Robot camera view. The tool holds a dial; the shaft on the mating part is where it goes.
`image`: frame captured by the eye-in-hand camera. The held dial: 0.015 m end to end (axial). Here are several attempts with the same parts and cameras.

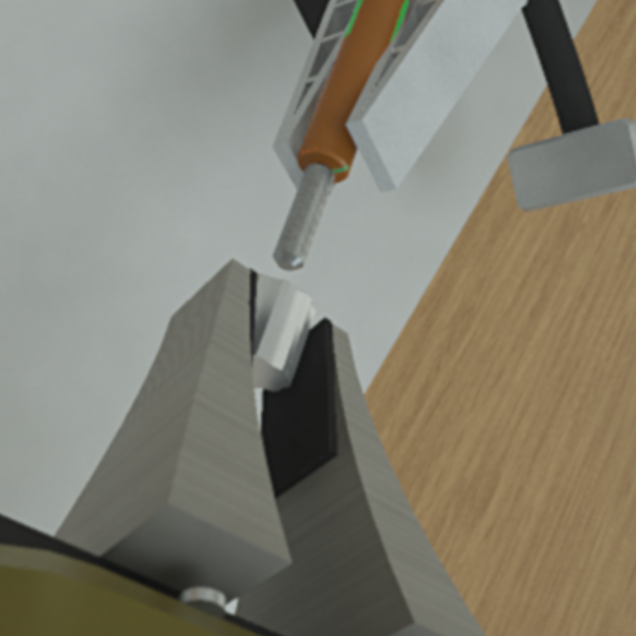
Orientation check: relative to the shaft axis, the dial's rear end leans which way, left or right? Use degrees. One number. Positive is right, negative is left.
0
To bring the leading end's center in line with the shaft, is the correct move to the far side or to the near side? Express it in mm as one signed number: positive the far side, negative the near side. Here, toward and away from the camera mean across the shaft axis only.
0

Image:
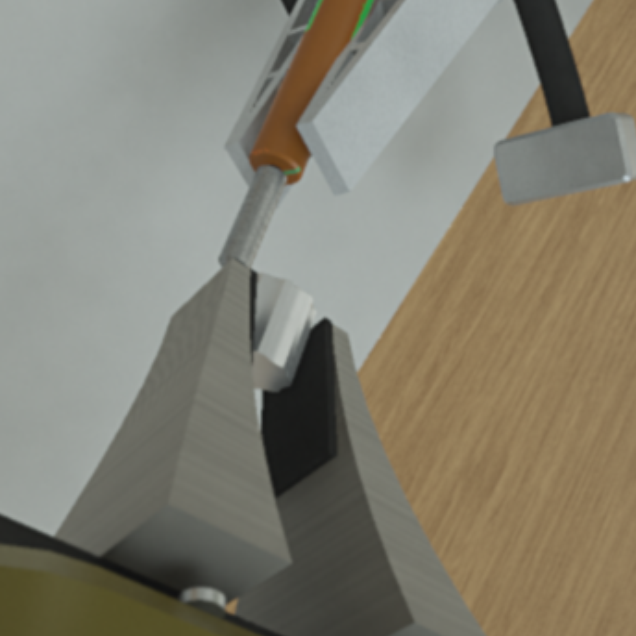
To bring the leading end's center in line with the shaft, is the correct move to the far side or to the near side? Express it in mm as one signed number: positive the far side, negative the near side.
-1

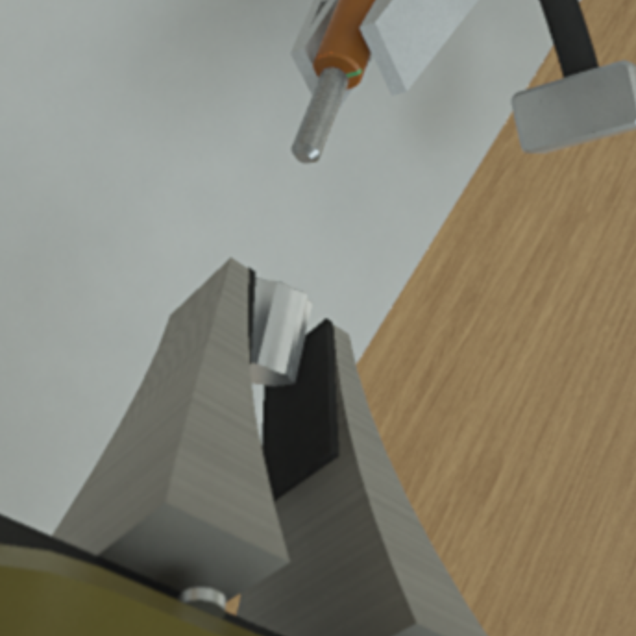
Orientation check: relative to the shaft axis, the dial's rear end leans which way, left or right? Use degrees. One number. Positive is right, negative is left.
7
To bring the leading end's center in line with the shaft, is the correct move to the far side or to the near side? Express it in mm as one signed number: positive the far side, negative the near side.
1

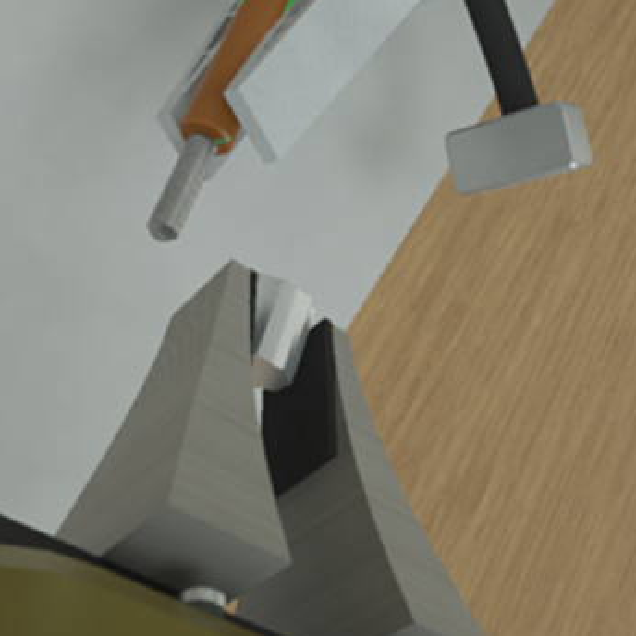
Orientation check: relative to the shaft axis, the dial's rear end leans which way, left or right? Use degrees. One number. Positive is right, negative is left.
0
